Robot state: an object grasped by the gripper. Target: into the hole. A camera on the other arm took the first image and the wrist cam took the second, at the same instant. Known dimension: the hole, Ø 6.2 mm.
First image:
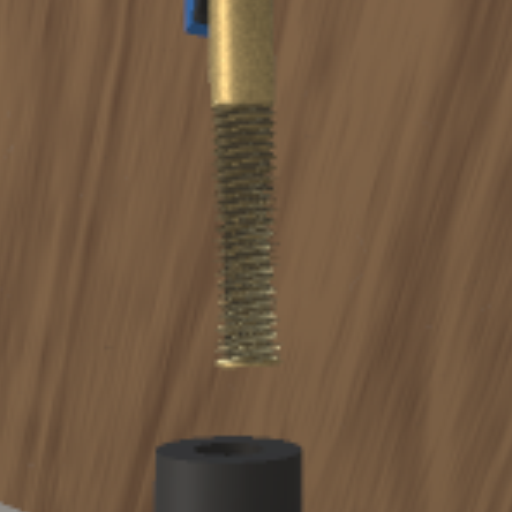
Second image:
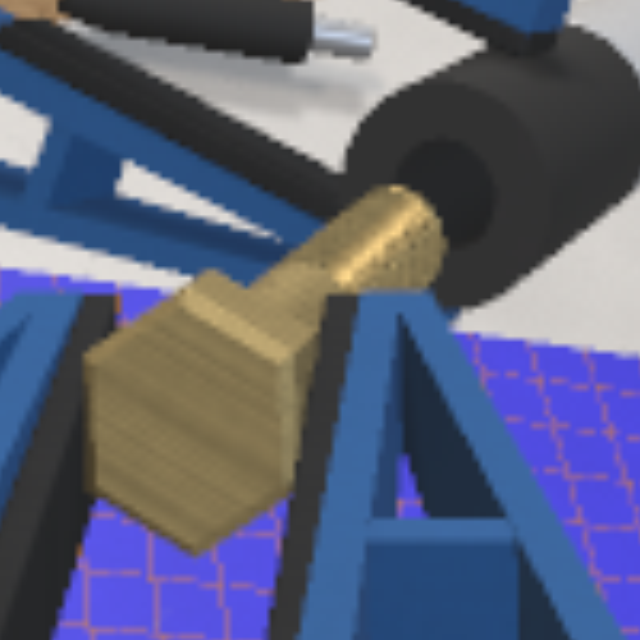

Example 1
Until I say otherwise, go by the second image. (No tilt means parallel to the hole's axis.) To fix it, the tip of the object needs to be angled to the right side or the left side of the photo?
It needs to be angled to the right side.
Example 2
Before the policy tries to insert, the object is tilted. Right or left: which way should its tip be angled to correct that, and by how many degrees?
Right, 5 degrees
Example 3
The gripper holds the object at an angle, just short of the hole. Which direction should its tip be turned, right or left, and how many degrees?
Right, 5 degrees
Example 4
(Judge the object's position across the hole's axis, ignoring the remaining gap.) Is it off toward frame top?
No
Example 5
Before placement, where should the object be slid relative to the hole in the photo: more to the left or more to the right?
It should be slid more to the right.
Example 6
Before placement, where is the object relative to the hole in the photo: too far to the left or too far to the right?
It's too far to the left.
